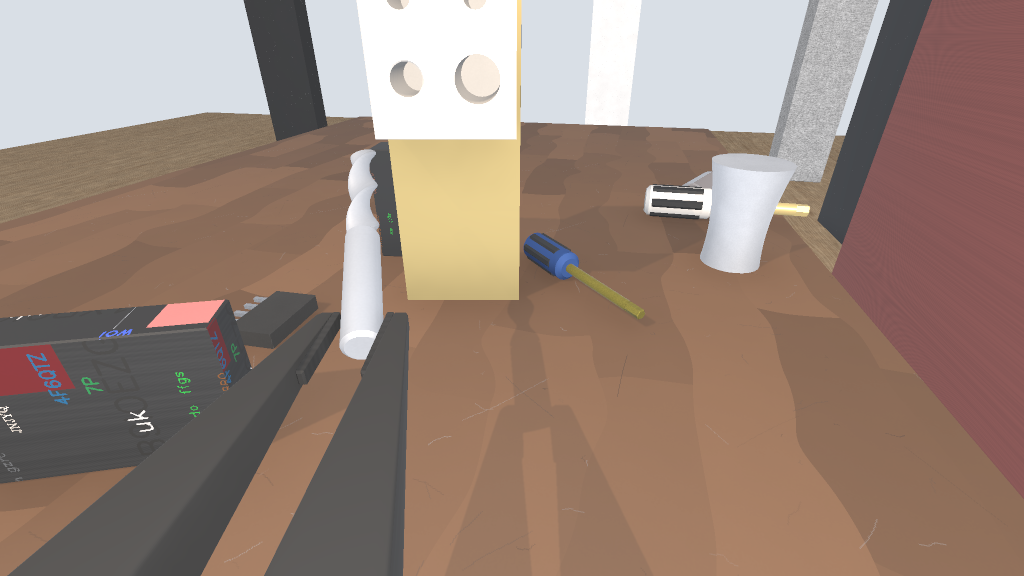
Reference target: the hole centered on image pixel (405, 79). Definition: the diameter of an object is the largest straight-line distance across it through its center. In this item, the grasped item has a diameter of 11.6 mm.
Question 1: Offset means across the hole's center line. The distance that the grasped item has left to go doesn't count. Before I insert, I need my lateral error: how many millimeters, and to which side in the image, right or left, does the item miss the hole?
22 mm, left
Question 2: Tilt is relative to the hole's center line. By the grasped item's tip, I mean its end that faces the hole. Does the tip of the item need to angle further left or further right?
Further right
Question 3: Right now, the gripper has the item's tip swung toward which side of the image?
Left
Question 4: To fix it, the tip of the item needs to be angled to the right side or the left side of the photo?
It needs to be angled to the right side.
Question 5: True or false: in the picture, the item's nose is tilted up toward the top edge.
True
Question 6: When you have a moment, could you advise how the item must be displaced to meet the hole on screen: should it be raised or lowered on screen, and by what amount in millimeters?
Raised, 31 mm
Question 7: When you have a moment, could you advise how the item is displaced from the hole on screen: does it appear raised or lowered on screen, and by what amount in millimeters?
Lowered, 31 mm
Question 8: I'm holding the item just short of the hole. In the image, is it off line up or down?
down
